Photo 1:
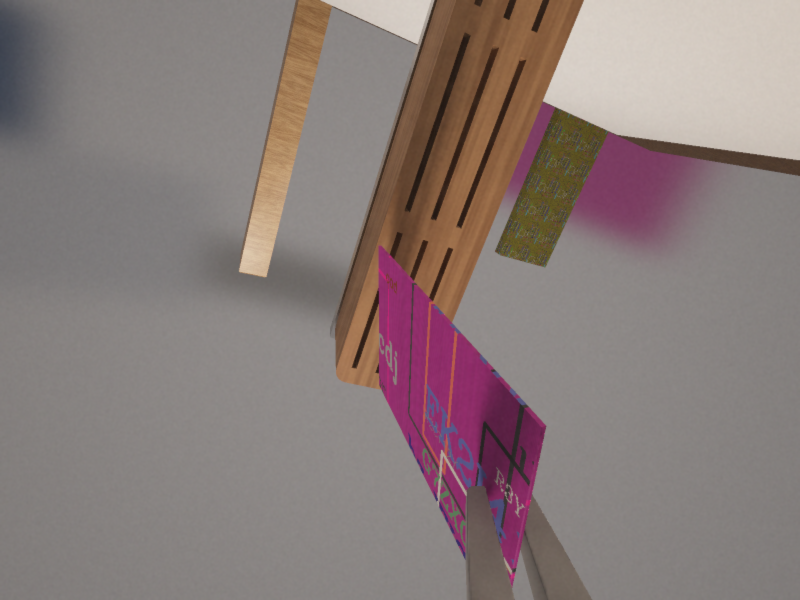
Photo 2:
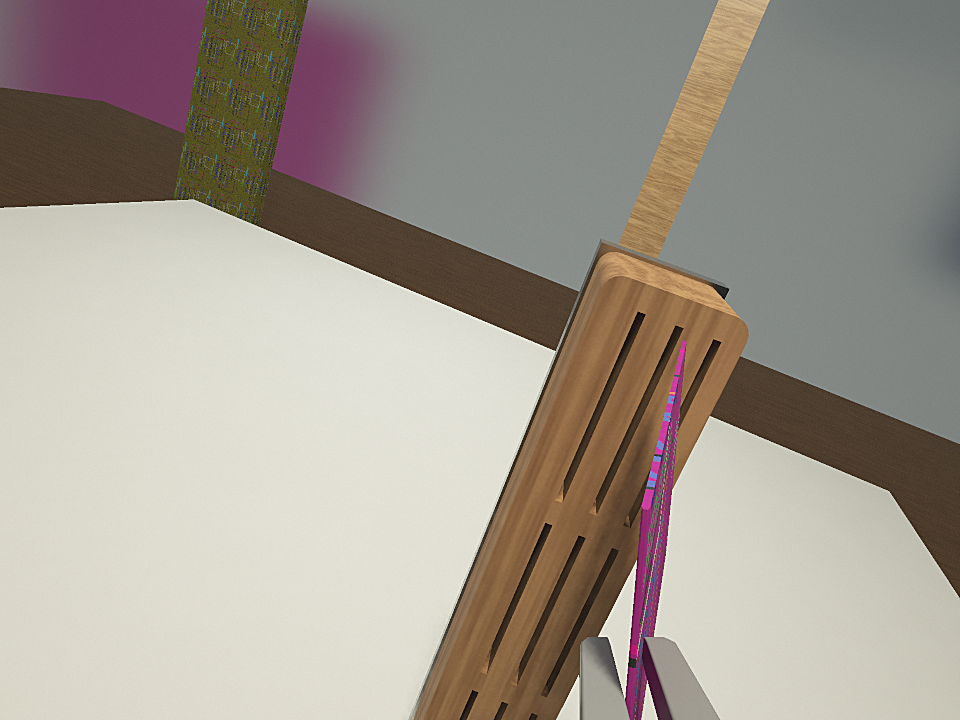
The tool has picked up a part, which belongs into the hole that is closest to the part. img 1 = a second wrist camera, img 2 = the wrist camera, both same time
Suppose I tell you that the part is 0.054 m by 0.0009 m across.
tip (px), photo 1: (379, 320)
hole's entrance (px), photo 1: (375, 304)
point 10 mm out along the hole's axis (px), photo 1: (378, 315)
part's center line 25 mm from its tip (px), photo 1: (404, 359)
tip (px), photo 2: (673, 452)
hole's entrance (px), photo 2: (669, 438)
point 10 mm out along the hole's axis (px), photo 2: (674, 456)
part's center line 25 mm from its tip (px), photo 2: (666, 497)
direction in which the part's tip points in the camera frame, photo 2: [0.33, -0.23, 0.92]
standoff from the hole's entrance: 10.7 mm
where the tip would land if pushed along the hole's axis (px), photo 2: (668, 433)
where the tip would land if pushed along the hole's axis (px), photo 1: (377, 307)

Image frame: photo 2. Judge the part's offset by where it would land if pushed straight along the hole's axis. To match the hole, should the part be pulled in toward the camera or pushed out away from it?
Pushed out

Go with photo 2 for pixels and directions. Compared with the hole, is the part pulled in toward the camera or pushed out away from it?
Pulled in

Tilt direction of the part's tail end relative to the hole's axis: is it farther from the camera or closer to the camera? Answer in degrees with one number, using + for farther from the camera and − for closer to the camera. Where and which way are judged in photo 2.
-7

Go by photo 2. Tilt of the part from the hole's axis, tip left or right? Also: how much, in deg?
9° right

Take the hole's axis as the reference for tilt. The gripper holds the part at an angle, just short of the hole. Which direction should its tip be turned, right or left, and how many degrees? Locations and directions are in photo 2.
Left, 9 degrees

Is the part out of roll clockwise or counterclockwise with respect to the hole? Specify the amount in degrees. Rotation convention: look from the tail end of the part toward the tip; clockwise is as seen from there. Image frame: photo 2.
19° counterclockwise

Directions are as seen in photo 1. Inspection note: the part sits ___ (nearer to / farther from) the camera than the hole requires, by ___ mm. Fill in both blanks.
Farther from, 1.5 mm

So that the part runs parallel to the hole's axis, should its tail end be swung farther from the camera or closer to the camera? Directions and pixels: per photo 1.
closer

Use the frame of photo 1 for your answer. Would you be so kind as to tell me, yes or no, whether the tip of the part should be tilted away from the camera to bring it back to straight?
Yes
